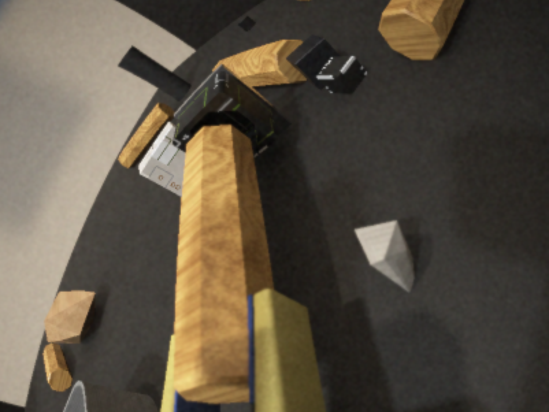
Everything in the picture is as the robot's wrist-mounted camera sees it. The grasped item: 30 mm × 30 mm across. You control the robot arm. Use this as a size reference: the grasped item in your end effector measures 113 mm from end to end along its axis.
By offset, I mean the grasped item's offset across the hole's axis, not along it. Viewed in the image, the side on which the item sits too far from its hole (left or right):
Left

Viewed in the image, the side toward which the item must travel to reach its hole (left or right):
Right

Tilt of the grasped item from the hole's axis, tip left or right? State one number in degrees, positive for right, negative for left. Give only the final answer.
-2
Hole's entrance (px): (224, 139)
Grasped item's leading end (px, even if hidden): (219, 150)
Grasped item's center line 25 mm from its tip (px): (220, 182)
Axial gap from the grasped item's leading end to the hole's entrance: 6.6 mm
